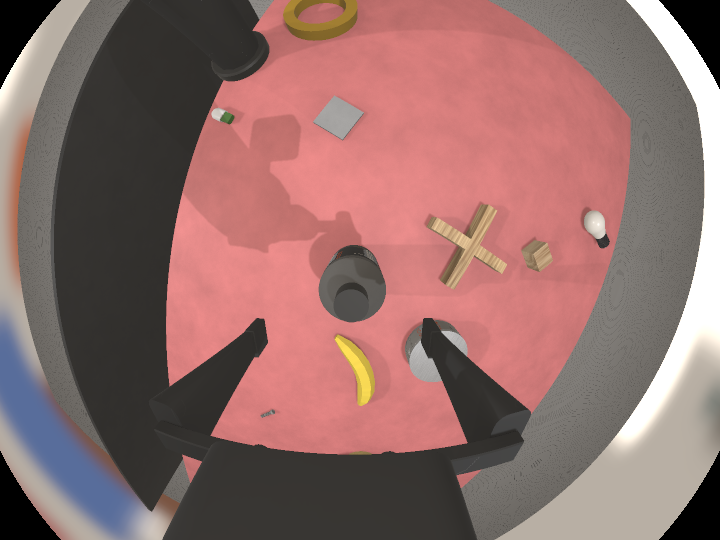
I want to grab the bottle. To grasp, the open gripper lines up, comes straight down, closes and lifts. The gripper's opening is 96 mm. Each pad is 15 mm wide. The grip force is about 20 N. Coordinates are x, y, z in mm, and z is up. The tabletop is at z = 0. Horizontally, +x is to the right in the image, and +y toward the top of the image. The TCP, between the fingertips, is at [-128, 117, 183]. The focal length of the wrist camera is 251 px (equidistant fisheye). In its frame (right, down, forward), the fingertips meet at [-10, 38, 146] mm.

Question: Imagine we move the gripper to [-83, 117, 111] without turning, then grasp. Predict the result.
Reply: A finger hits the bottle on the way in.
